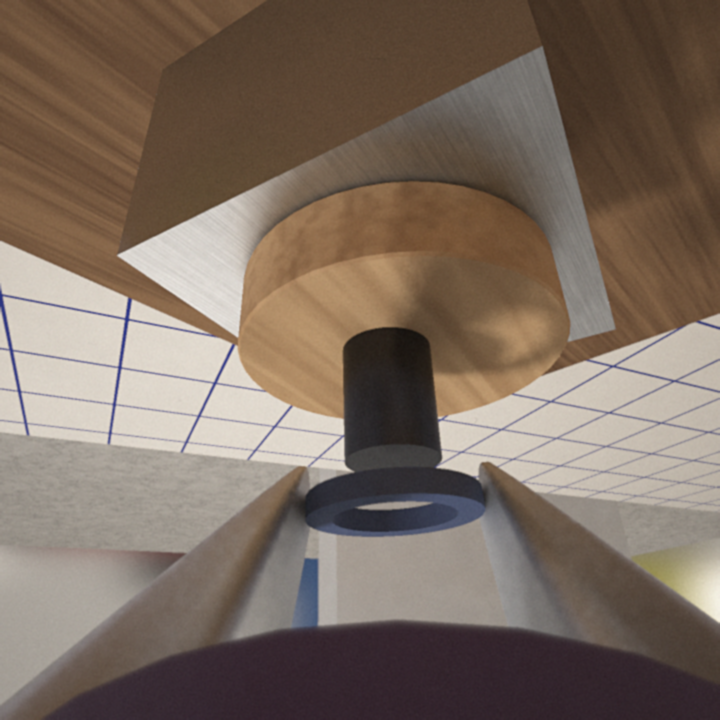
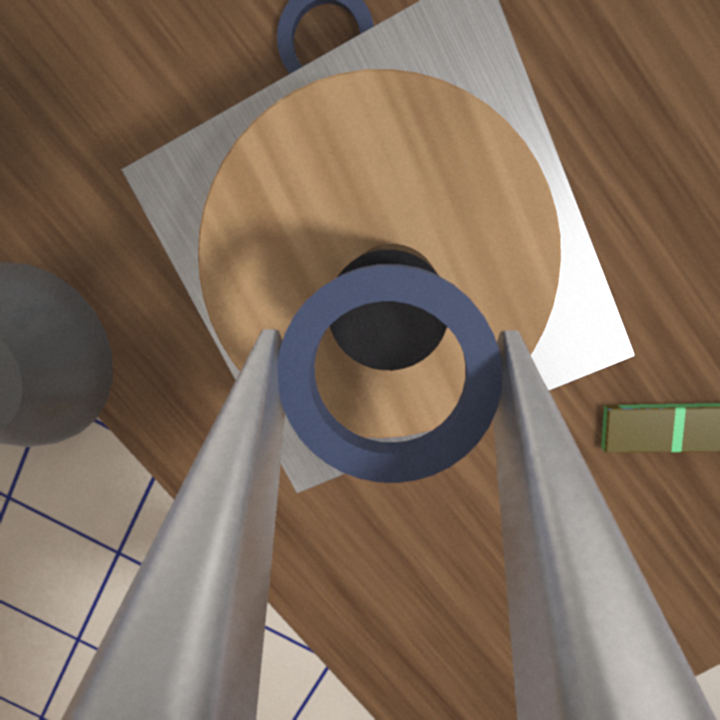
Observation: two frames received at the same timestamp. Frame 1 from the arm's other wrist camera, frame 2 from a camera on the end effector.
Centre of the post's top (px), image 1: (393, 461)
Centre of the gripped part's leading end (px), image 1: (393, 494)
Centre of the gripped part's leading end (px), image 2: (388, 372)
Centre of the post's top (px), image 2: (387, 311)
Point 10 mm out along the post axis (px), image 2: (386, 321)
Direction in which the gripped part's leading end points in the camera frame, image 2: [0.10, -0.24, 0.97]
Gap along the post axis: 9.5 mm
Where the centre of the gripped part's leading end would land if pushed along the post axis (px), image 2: (390, 358)
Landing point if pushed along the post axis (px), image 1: (390, 448)

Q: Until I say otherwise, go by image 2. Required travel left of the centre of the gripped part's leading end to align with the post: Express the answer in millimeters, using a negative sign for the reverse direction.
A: 0.5

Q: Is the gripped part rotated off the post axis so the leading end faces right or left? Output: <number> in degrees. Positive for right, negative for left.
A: 0.9

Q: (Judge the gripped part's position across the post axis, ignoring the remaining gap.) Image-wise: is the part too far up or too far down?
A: Too far down
